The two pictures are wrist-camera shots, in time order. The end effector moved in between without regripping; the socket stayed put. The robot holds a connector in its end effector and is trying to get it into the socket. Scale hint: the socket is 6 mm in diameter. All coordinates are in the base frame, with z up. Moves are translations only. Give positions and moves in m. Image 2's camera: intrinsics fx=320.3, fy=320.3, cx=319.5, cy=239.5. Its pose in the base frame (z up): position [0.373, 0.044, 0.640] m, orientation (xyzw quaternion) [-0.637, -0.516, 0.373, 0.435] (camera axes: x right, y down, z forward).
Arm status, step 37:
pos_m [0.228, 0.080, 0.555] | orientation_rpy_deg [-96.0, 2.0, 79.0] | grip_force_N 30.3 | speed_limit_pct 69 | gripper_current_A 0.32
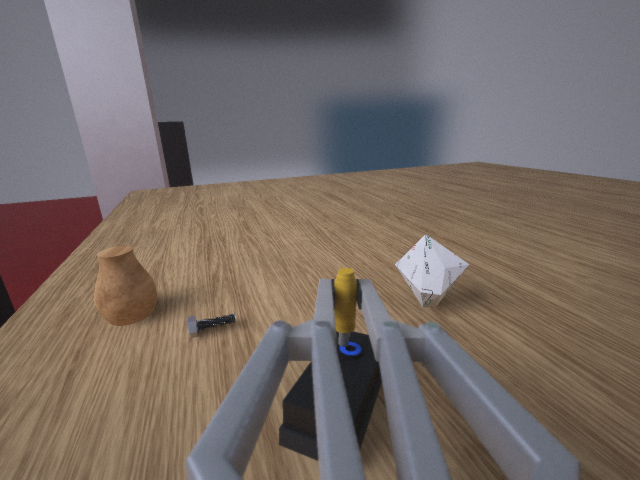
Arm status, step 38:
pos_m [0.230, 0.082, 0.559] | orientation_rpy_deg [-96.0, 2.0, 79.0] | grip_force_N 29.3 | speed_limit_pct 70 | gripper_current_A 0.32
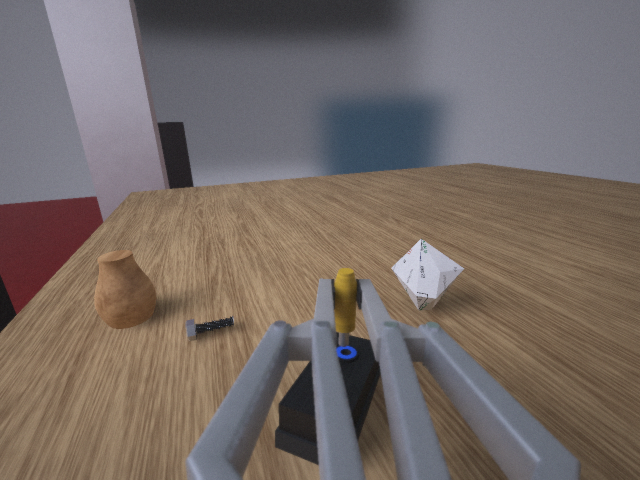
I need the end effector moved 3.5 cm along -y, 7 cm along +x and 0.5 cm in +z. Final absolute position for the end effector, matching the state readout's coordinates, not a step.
[0.300, 0.047, 0.564]

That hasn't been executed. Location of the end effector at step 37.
[0.228, 0.080, 0.555]

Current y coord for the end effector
0.082 m
